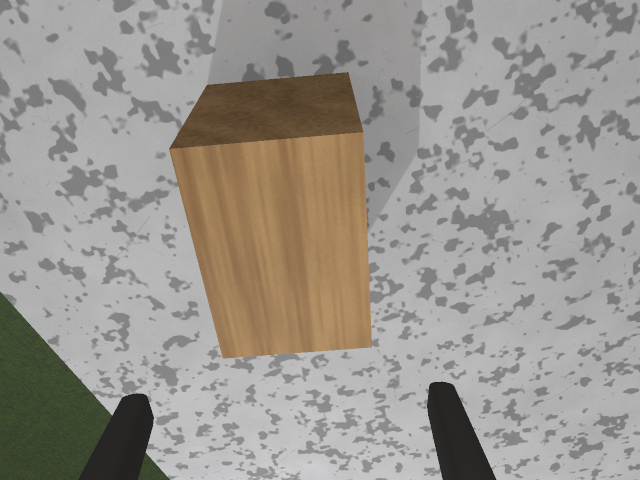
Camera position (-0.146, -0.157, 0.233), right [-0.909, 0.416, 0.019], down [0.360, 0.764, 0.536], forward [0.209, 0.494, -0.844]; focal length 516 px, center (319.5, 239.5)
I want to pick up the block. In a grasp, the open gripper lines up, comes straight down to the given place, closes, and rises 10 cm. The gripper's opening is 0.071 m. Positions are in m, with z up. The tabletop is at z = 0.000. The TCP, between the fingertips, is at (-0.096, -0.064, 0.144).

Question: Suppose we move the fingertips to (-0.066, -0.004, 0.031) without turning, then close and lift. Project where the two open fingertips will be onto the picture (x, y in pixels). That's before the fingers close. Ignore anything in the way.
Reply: (225, 316) and (364, 310)

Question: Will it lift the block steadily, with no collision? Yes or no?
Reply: No

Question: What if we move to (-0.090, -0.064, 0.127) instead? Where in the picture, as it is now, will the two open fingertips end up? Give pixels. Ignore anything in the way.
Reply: (146, 367) and (395, 357)

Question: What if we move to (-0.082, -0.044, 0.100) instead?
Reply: (180, 351) and (382, 343)

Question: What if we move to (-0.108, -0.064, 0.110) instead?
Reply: (210, 307) and (442, 297)
